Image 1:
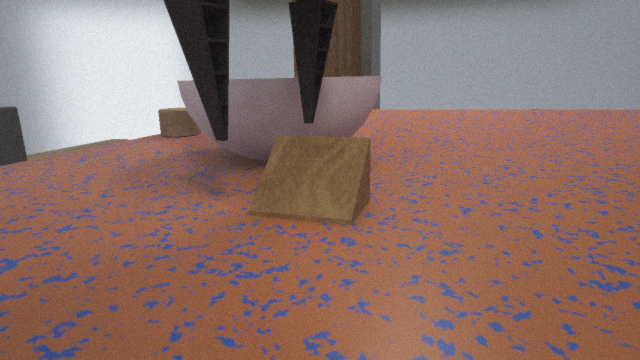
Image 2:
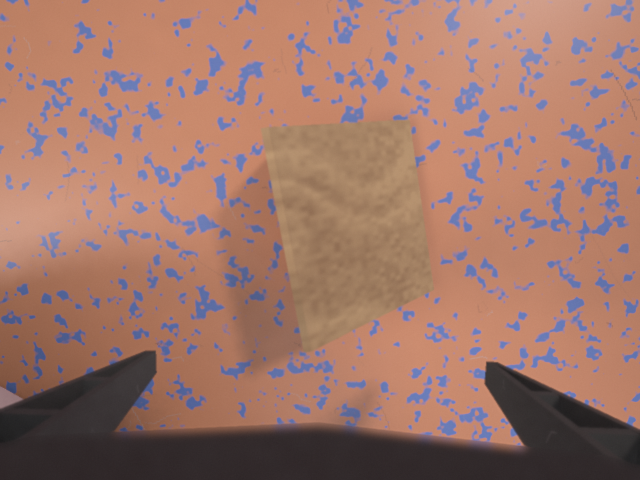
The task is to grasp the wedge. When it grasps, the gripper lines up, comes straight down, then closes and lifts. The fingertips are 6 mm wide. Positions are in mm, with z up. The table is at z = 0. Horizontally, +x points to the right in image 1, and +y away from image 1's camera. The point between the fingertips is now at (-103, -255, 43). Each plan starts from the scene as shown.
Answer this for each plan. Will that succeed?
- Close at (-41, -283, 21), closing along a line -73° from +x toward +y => No.
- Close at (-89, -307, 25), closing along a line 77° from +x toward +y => No.
